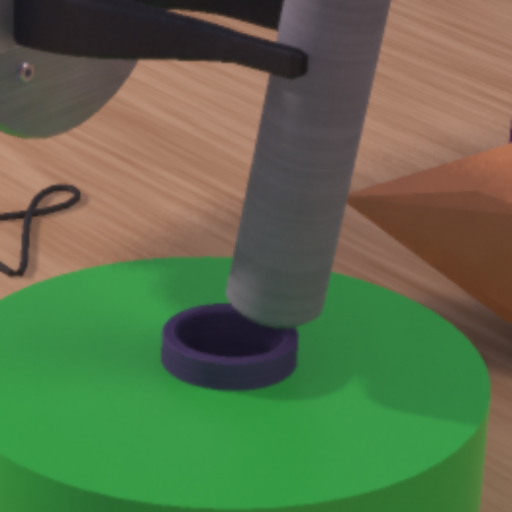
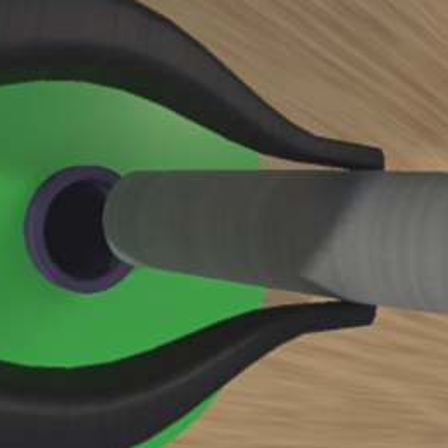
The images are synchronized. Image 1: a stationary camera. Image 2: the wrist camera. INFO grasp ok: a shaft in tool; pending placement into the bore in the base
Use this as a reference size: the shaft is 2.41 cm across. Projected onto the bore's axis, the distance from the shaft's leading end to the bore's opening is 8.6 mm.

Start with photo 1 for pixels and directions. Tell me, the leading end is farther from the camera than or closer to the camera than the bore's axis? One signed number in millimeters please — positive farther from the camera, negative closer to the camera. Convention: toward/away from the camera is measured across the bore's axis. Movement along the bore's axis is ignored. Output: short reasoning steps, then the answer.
Photo 1: leading end at (273, 305), bore at (230, 331)
Photo 2: leading end at (137, 217), bore at (90, 229)
Let g be the gap along the axis, d the offset away from photo 1's camera, and s the offset to the right in photo 1
s ≈ 10.0 mm
In photo 1 it looks 6.7 mm out along the axis: 0.9 g + 0.43 d = 6.7
In photo 2 it looks 11.7 mm out along the axis: 0.38 g - 0.6 d + 0.71 s = 11.7
Solving: g = 8.5 mm, d = -2.3 mm
Final answer: -2.3
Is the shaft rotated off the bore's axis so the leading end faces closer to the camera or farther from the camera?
farther
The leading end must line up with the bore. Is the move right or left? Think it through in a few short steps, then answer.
Leading end at (273, 305), bore at (230, 331)
Gap along the axis ≈ 8.6 mm
Pushed straight in, it lands at (271, 337)
Its miss has a component of 40.8 px right
Scale that way ≈ 4.09 px/mm
Offset = 40.8 / 4.09 = 10.0 mm
Final answer: left
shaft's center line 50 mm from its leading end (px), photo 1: (311, 123)
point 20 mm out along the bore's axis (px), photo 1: (235, 256)
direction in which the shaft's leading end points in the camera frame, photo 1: [-0.21, 0.91, 0.36]
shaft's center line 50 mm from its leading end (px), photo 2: (281, 229)
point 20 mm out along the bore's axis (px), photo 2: (122, 234)
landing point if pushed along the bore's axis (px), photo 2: (123, 216)
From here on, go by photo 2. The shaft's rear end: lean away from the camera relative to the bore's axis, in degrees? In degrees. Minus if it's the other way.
9
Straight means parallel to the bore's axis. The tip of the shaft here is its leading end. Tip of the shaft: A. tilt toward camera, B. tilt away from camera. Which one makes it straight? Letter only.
B
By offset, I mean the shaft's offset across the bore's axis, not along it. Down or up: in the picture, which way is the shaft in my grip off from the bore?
up
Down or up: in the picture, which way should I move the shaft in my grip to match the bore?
down
